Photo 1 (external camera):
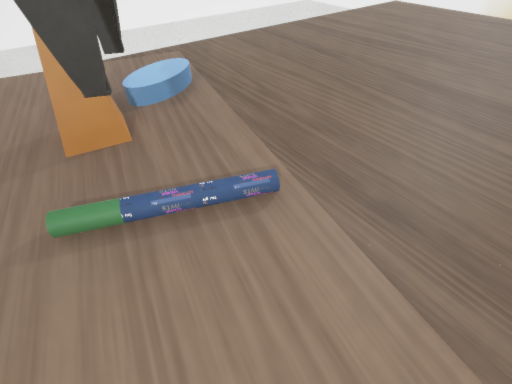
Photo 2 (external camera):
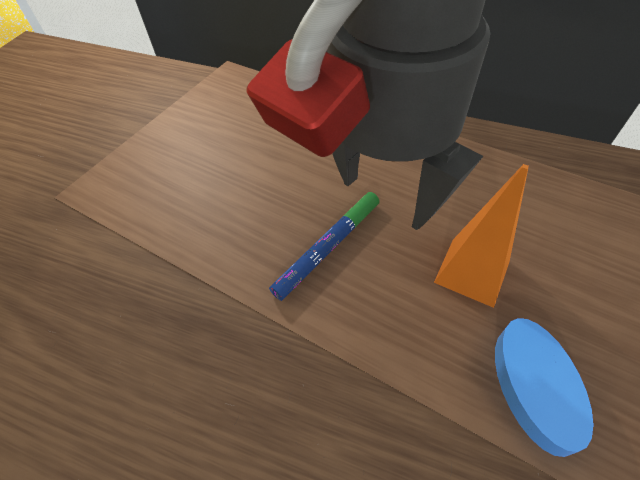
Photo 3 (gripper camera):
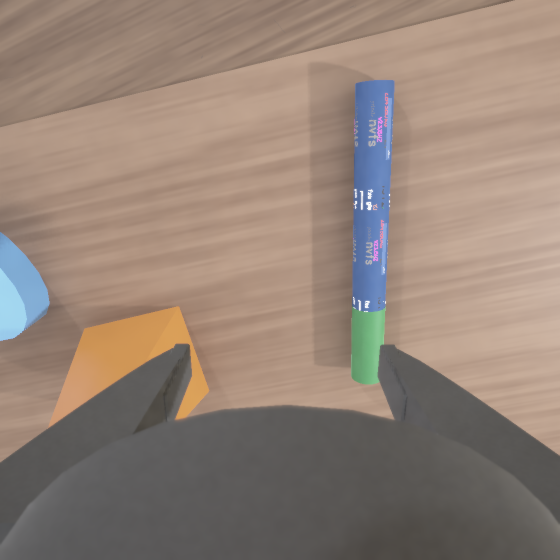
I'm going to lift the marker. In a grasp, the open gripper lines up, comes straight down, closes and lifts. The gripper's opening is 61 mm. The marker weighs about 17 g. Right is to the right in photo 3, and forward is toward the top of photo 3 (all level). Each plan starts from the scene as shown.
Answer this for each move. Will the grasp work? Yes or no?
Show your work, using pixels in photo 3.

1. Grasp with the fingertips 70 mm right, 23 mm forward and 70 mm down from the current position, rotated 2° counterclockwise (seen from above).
Open fingertips: (368, 243) and (499, 238)
Their height above the table: 8 mm
Way in: a finger hits the marker at (371, 236).
Answer: No

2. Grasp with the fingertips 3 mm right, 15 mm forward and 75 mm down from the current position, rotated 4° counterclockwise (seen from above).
Open fingertips: (229, 258) and (353, 251)
Their height above the table: 3 mm
Way in: a finger hits the marker at (367, 268).
Answer: No
